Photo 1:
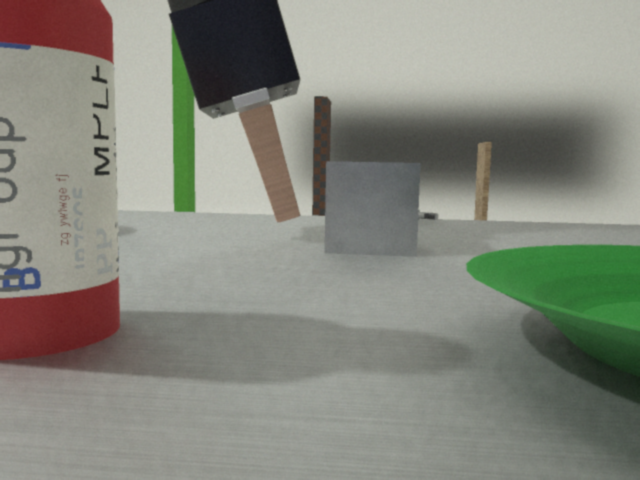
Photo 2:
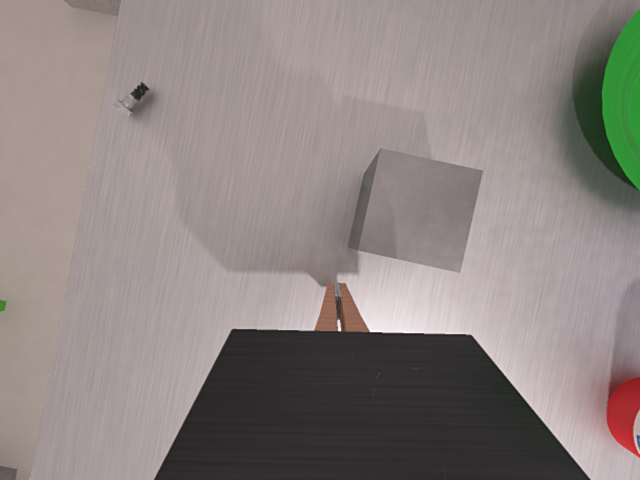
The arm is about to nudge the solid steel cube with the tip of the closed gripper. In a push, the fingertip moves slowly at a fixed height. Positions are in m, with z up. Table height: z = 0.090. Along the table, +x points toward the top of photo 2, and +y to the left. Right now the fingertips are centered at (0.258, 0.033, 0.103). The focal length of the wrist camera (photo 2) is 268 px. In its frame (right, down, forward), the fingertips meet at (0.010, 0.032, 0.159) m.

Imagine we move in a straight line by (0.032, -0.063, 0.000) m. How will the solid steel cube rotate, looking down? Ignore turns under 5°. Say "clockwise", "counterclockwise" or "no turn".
counterclockwise

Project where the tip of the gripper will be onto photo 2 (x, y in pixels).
(442, 239)

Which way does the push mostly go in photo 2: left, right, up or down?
right

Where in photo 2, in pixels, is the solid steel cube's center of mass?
(404, 215)

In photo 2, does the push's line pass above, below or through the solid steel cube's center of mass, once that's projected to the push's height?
Below it
